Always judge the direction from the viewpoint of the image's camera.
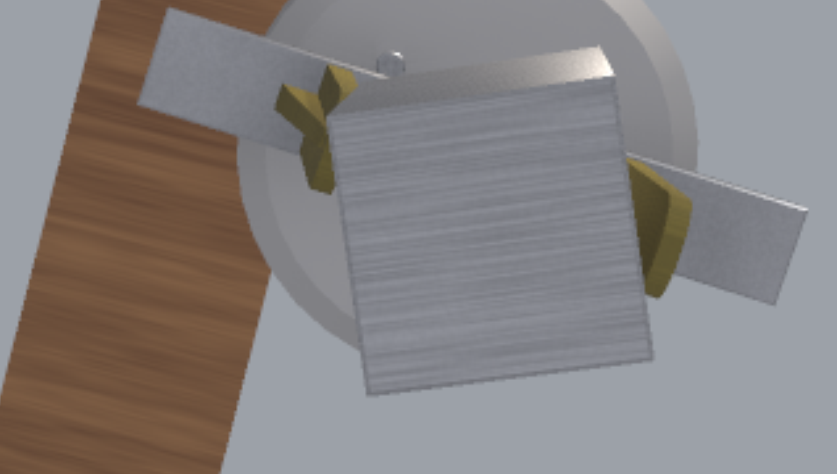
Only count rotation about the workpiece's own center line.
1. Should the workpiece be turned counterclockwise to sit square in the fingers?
No
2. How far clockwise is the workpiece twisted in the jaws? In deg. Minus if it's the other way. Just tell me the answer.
-26
